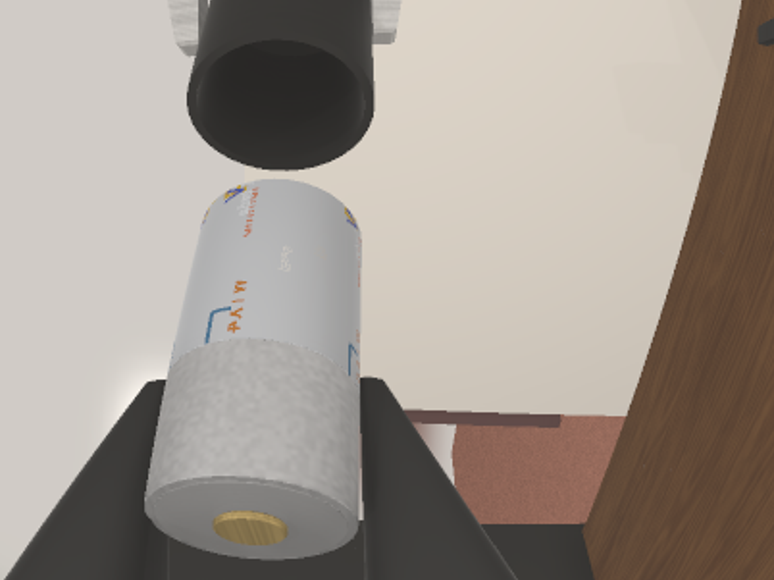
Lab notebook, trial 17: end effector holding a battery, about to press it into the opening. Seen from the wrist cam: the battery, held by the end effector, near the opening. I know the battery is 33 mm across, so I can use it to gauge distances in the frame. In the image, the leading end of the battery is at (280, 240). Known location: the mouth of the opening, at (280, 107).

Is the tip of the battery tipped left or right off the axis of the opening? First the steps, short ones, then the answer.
Tip at (280, 240)
50 mm back along its center line: (256, 461)
If it were straight, that would be at (271, 479)
The difference has a component of 15.5 px left
At about 6.06 px/mm, that's 15.5 / 6.06 = 2.6 mm
Its tail end leans asin(2.6 / 50) = 3° that way, so its tip points right
So: Right
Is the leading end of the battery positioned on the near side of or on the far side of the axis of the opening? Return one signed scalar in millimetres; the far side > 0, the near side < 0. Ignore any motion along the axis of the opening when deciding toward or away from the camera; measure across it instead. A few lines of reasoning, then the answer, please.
Tip at (280, 240), opening at (280, 107)
Gap along the axis ≈ 20.4 mm
Pushed straight in, it lands at (285, 167)
Its miss has a component of 59.4 px to the far side
Scale that way ≈ 3.35 px/mm
Offset = 59.4 / 3.35 = 17.7 mm
So: +17.7
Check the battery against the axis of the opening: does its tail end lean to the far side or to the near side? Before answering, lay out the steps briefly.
Tip at (280, 240)
50 mm back along its center line: (256, 461)
If it were straight, that would be at (271, 479)
The difference has a component of 13.7 px to the near side
At about 1.89 px/mm, that's 13.7 / 1.89 = 7.2 mm
Its tail end leans asin(7.2 / 50) = 8° that way, so its tip points to the far side
So: Near side
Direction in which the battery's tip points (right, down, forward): [-0.02, -0.78, 0.63]
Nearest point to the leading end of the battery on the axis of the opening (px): (273, 181)
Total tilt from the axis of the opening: 9°
